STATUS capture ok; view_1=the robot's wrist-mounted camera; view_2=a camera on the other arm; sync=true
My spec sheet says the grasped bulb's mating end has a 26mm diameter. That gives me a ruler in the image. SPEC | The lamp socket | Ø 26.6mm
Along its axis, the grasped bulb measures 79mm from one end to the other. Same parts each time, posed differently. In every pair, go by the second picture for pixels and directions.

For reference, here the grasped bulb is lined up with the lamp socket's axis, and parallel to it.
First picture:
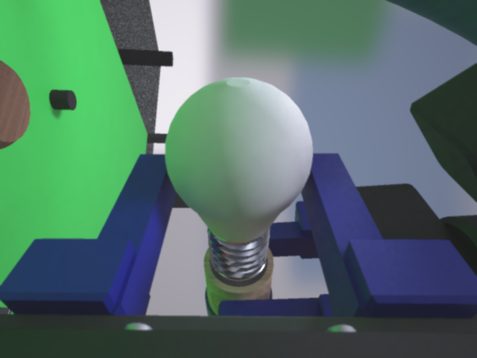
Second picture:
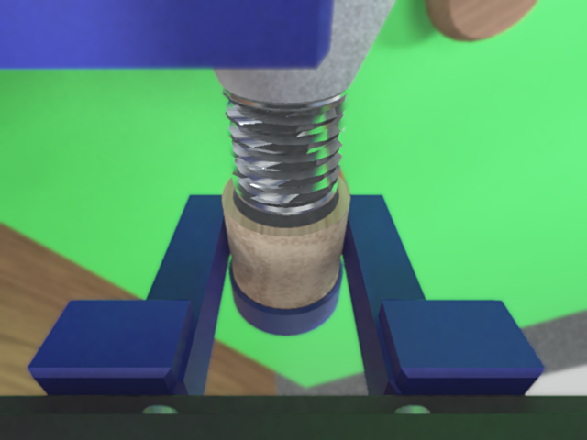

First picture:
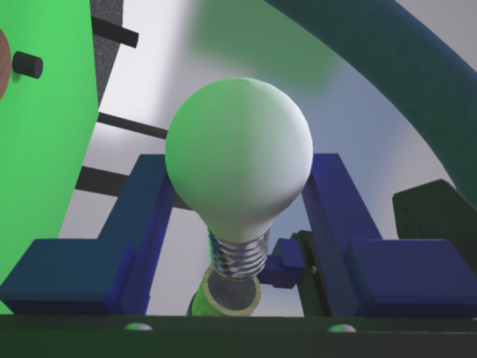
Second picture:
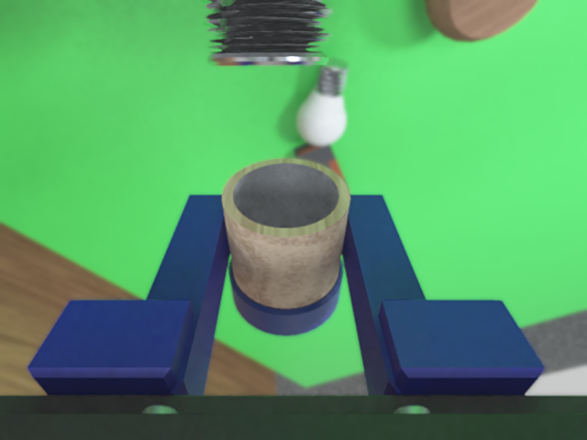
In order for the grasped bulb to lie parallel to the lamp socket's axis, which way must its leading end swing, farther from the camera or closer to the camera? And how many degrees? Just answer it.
17° farther

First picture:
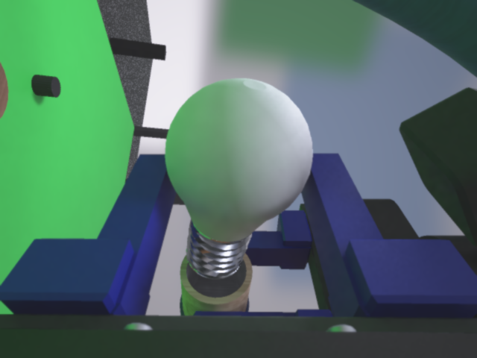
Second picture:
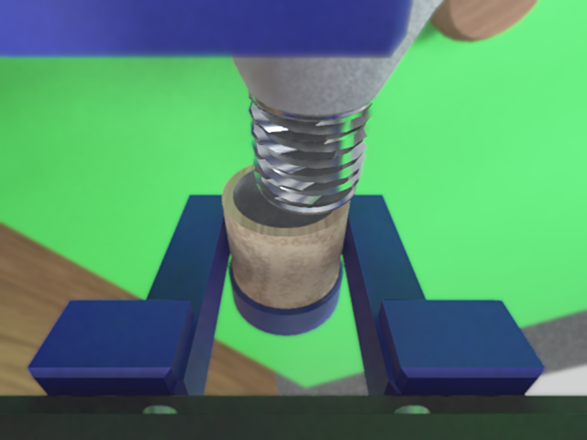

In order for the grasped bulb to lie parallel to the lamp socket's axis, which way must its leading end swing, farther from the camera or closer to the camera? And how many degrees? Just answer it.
7° closer
